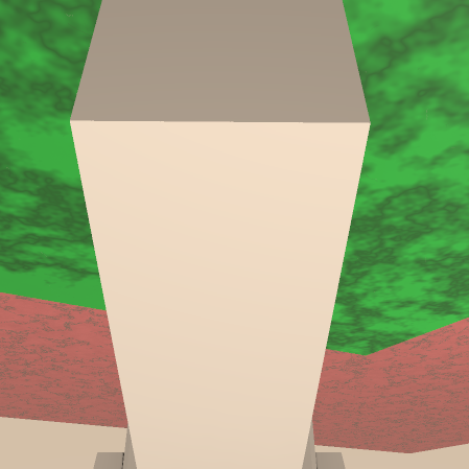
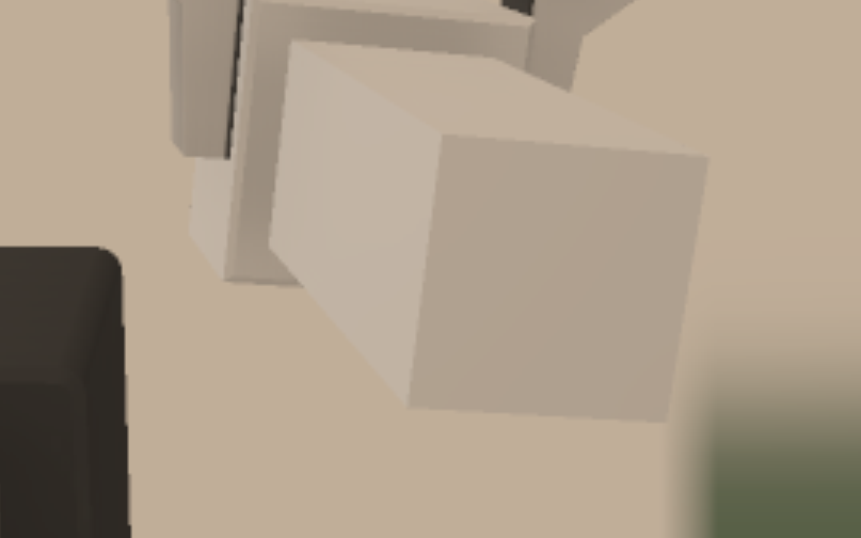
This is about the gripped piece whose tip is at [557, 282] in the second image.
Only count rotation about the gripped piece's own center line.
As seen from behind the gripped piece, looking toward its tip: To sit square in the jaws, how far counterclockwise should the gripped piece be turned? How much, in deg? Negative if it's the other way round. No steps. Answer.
-1

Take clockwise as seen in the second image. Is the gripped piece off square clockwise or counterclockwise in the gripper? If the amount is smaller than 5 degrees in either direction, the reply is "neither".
neither
